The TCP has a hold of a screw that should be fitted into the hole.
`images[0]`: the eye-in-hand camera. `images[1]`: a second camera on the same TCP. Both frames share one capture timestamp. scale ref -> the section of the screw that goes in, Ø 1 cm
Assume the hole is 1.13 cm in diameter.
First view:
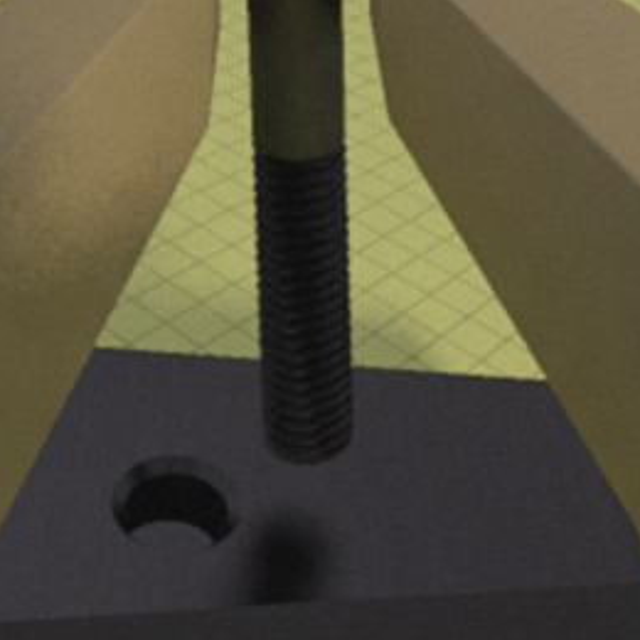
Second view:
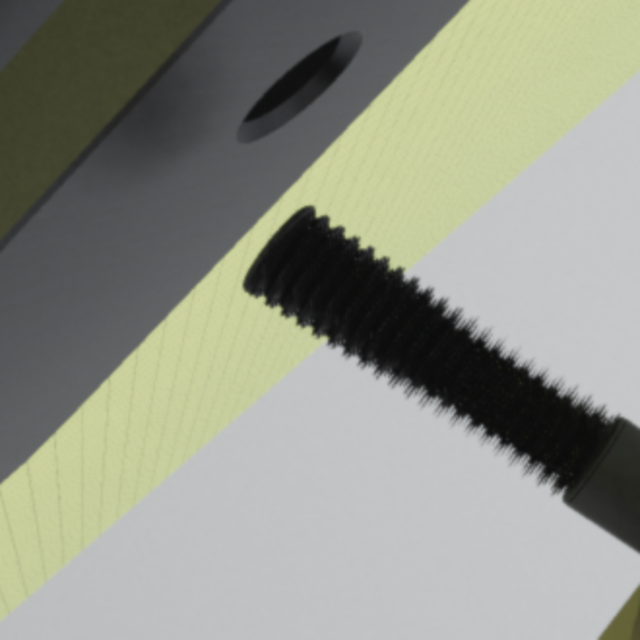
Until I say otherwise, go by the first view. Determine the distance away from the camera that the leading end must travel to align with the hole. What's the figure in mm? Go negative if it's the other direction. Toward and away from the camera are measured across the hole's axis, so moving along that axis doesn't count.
-4
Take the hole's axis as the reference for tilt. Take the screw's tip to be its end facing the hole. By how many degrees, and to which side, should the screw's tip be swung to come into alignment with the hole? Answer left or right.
9.4 degrees, left
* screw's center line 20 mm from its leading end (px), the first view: (303, 265)
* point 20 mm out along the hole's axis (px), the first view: (198, 338)
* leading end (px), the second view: (276, 246)
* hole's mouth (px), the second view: (301, 87)
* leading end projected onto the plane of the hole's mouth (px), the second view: (215, 188)
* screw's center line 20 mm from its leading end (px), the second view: (464, 372)
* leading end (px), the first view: (308, 436)
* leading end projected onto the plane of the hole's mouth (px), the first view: (299, 493)
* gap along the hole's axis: 7 mm
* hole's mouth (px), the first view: (177, 502)
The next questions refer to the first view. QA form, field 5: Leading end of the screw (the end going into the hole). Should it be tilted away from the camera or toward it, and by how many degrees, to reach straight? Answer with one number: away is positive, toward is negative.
2.7°
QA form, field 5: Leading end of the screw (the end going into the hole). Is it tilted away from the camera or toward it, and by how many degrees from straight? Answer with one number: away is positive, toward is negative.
-2.7°
